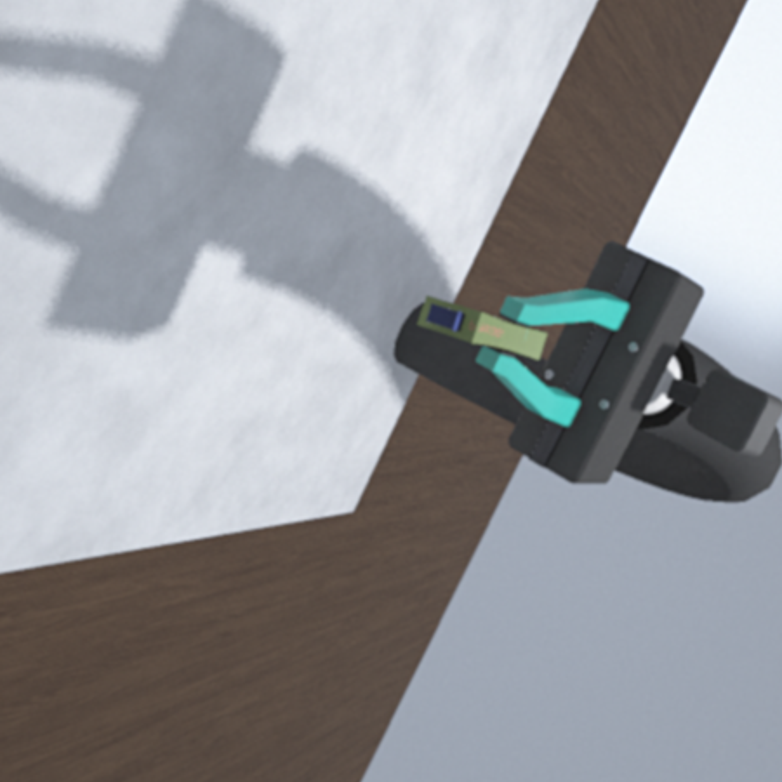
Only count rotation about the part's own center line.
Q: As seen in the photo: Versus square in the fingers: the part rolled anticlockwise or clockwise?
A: anticlockwise

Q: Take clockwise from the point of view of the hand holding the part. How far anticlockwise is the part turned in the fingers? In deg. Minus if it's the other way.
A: -9
